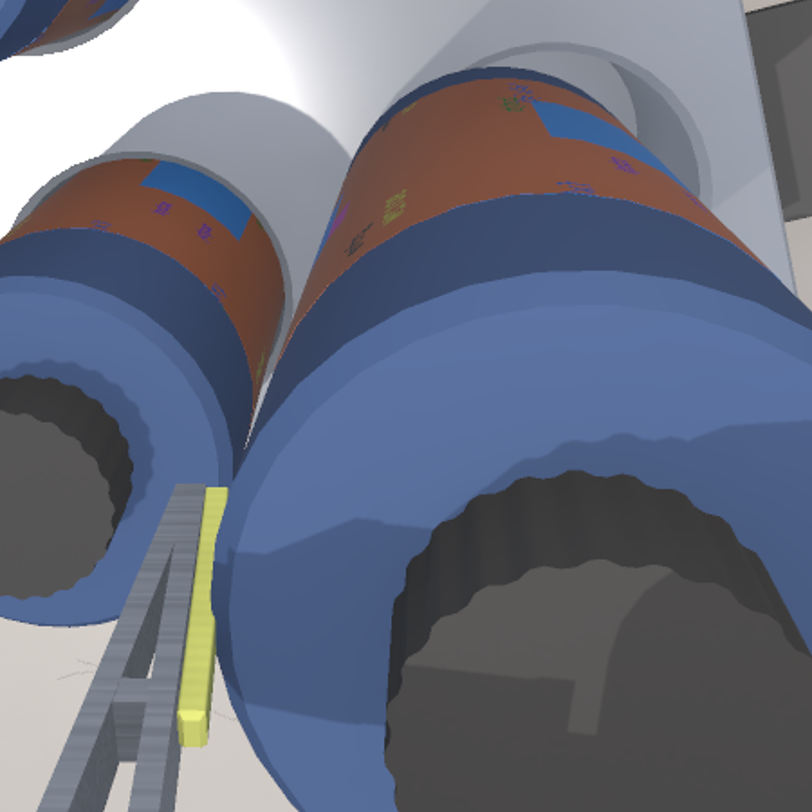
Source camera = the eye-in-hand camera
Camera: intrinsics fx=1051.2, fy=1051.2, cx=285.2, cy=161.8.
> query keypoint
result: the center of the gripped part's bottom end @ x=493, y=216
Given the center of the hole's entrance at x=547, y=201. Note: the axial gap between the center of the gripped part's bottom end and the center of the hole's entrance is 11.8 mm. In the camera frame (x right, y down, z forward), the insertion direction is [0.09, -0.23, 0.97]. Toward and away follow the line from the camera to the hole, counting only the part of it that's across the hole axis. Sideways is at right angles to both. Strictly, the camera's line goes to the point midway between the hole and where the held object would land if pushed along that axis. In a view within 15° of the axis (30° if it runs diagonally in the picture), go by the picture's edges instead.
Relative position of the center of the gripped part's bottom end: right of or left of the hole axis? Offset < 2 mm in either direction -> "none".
left
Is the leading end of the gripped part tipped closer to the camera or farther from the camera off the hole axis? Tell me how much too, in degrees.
farther, 2.3°
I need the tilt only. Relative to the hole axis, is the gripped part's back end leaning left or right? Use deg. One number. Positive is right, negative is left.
-1.6
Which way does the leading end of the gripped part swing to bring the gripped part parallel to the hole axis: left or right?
left
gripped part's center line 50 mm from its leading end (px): x=510, y=298
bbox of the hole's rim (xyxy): [398, 53, 702, 340]
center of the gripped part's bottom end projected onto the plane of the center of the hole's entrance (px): x=487, y=201
